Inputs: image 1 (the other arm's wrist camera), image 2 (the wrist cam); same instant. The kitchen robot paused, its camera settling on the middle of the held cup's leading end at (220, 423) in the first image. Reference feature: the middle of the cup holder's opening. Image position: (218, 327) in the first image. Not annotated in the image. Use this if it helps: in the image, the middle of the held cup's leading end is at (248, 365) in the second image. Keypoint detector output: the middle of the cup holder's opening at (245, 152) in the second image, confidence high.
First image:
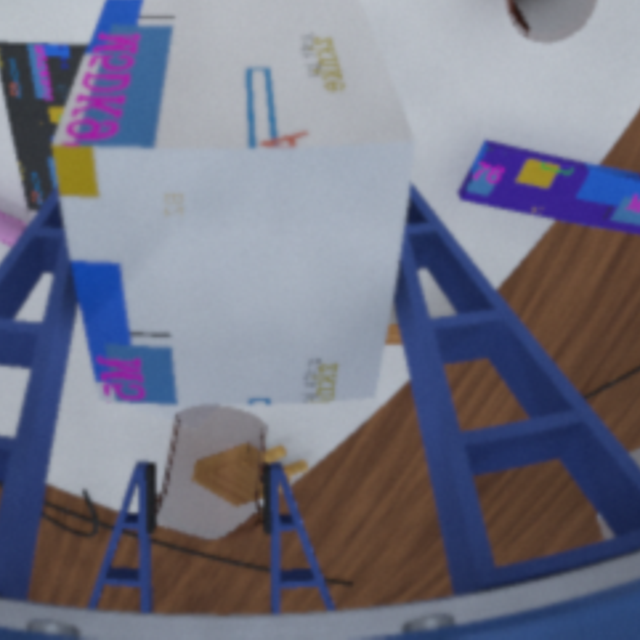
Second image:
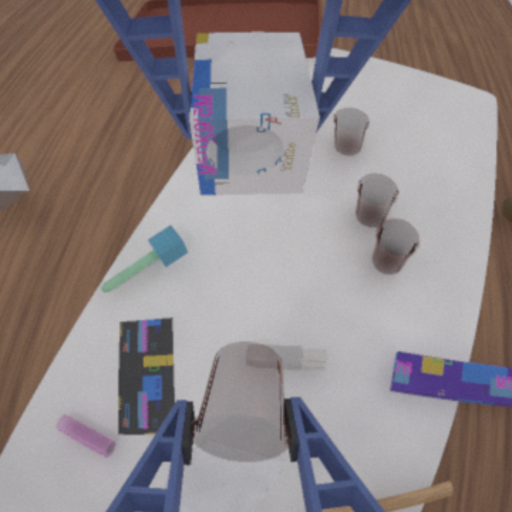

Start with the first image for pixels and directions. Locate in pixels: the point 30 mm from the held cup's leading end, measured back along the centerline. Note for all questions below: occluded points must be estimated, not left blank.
(208, 509)
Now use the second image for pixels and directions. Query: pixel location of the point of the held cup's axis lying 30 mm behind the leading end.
(239, 437)
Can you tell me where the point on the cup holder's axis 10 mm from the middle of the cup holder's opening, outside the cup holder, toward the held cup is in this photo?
(246, 173)
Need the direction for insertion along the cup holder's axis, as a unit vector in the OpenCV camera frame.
[-0.03, -0.87, 0.50]
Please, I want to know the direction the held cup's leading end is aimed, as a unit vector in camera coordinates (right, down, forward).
[0.10, -0.49, 0.87]
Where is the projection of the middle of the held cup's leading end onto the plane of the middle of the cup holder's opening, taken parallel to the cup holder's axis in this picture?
(241, 192)
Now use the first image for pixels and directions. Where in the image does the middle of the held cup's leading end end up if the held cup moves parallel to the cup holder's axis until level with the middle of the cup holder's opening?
(213, 235)
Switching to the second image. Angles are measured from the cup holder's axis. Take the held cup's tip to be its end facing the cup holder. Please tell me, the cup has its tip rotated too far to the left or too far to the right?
Too far to the right.
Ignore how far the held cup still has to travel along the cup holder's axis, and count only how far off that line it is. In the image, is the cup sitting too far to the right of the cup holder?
No
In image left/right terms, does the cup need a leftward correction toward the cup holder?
No
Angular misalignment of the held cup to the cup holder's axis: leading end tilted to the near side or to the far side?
Far side
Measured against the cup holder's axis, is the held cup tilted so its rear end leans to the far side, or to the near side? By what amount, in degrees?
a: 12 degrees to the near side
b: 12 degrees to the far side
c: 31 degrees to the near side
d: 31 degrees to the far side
c
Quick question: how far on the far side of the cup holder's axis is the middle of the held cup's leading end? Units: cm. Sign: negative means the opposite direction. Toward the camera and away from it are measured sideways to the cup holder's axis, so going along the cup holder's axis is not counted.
+2.6
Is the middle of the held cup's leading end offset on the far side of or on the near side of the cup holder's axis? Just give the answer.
Far side
